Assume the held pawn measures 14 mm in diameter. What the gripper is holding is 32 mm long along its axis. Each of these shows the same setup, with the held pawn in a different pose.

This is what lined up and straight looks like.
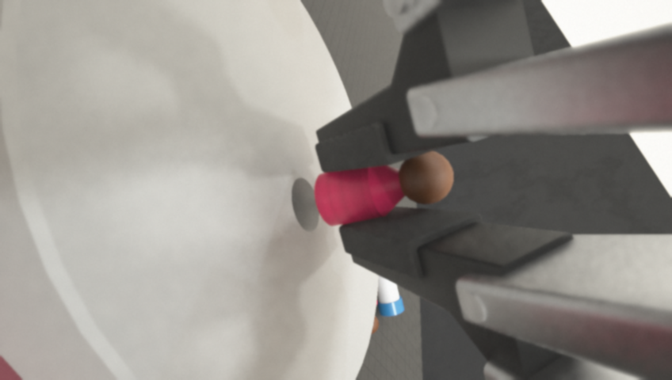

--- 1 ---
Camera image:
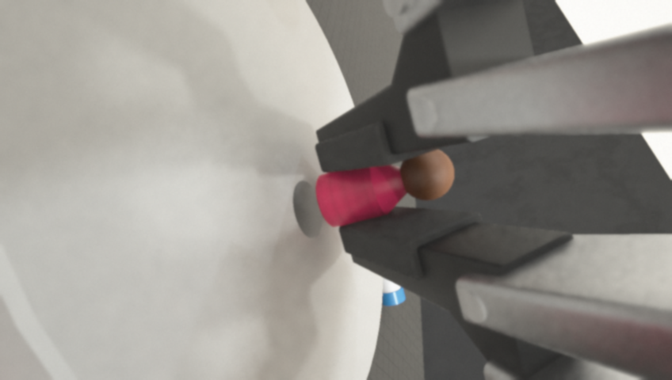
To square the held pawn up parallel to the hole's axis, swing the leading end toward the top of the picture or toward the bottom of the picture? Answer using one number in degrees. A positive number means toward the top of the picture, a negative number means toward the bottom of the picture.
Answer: 2
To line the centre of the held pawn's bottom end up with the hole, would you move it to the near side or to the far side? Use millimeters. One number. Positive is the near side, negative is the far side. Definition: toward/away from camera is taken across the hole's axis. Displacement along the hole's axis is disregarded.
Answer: 4.8
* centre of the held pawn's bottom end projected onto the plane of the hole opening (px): (315, 203)

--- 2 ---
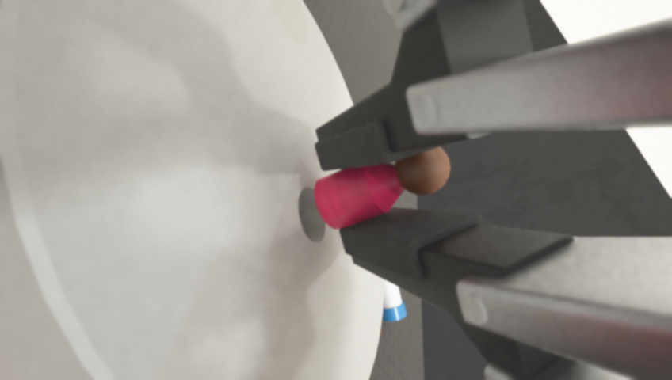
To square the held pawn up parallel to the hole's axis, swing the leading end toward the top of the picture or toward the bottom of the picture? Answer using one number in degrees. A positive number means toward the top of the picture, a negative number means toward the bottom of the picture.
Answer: 8
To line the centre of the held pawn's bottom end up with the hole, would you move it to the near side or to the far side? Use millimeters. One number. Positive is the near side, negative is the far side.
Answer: 2.2
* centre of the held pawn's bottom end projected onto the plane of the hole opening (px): (314, 207)

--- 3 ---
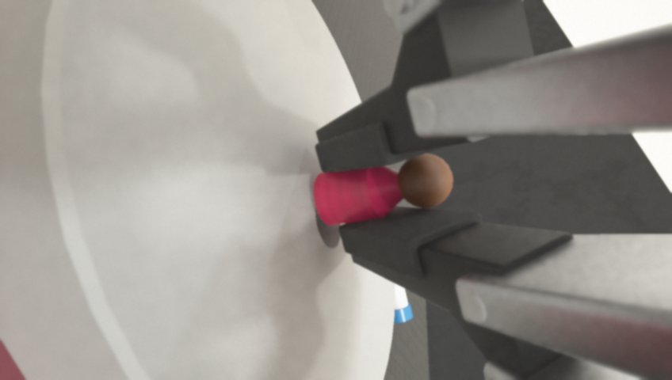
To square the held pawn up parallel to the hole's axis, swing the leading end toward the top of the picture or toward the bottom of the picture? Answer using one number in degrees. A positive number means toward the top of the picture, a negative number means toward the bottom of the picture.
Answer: -2
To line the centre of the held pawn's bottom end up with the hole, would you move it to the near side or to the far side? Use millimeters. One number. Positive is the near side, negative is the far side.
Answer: -0.6
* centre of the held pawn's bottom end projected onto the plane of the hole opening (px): (323, 199)
